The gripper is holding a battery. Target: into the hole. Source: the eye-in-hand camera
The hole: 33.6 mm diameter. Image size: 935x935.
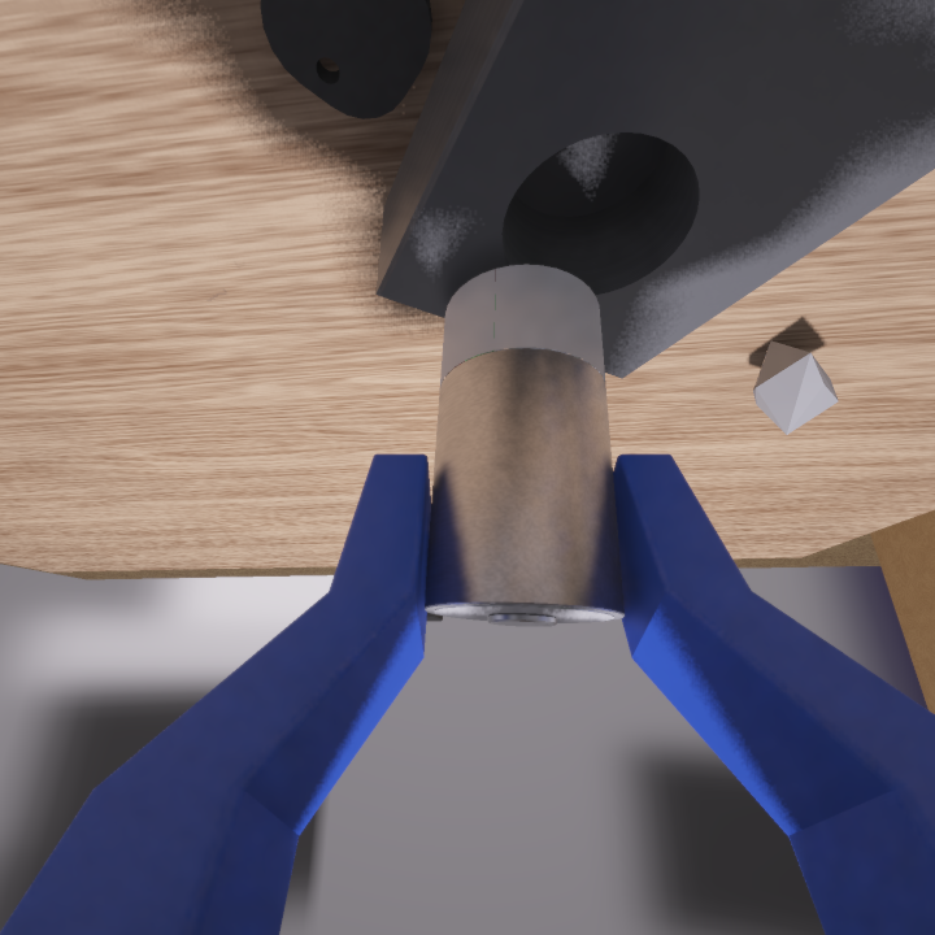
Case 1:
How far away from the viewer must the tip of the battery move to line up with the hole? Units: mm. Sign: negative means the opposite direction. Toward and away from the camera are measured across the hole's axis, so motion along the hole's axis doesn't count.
-17.4

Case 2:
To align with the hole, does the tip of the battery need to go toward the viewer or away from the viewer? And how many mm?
17.4 mm toward

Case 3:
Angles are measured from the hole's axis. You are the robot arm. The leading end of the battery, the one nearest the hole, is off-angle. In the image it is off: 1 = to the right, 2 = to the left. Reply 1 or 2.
1

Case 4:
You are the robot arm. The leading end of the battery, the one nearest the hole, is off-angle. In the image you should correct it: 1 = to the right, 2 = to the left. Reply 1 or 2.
2
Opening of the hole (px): [596, 229]
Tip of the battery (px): [521, 322]
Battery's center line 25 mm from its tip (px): [521, 425]
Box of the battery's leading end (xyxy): [445, 263, 599, 365]
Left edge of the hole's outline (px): [503, 247]
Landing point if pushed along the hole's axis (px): [520, 309]
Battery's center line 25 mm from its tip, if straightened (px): [526, 425]
